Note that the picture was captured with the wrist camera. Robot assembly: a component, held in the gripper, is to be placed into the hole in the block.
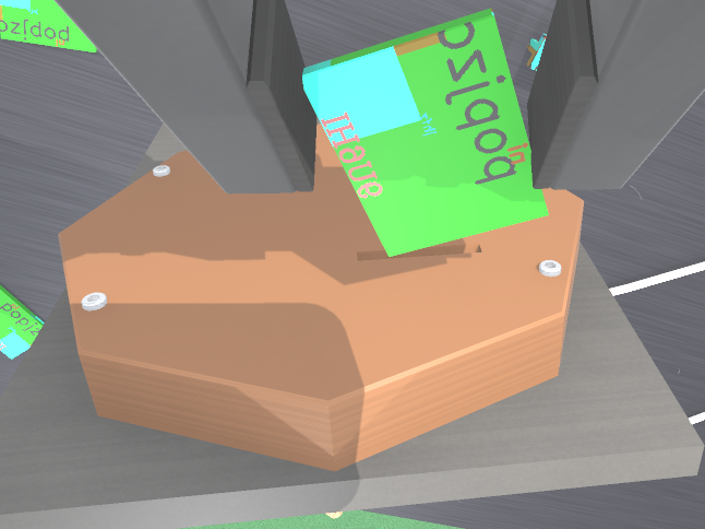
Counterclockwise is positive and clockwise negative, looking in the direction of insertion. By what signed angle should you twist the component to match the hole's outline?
+6°

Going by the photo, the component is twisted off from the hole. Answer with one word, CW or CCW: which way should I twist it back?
CCW

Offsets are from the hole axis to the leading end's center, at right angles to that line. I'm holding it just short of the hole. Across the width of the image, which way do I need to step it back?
To the left.

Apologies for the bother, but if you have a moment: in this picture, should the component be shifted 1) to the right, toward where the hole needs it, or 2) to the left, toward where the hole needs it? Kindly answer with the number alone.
2

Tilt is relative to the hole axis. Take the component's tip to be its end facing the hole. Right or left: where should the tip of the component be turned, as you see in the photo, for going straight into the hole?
left

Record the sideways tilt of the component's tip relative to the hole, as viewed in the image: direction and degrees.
Right, 17°

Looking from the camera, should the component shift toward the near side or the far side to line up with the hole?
Far side

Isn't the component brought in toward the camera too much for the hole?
Yes

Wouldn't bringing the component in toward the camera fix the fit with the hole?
No

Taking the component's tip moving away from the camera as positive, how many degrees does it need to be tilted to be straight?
-14°
